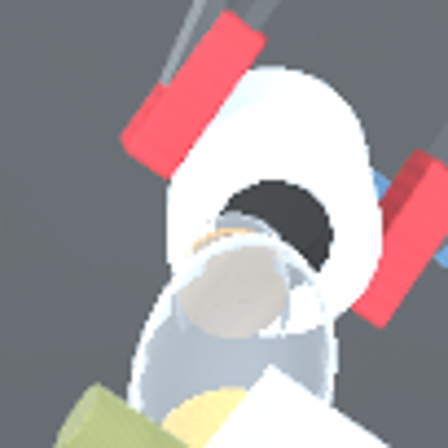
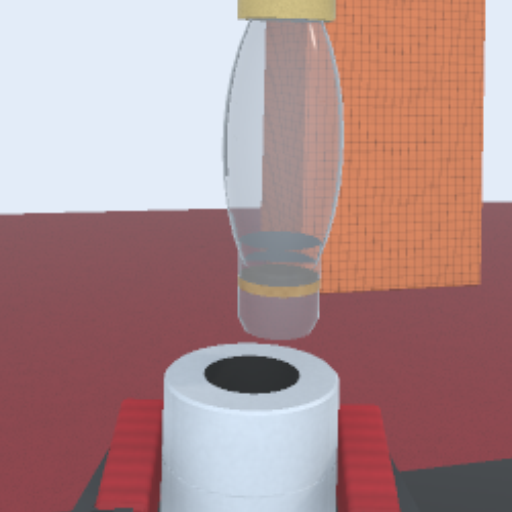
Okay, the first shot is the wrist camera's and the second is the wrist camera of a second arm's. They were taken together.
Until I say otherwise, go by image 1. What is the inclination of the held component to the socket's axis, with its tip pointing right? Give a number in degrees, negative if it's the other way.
0
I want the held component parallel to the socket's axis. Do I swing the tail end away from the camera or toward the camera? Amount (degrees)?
0°
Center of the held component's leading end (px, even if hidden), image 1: (233, 257)
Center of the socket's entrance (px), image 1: (273, 236)
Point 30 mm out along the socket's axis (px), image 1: (279, 362)
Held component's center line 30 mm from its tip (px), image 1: (231, 392)
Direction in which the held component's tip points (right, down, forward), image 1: [-0.01, -0.18, 0.98]
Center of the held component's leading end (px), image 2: (277, 327)
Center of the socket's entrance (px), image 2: (251, 373)
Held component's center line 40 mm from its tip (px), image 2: (285, 39)
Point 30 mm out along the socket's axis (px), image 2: (258, 152)
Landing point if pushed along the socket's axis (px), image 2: (276, 366)
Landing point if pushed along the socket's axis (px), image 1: (233, 237)
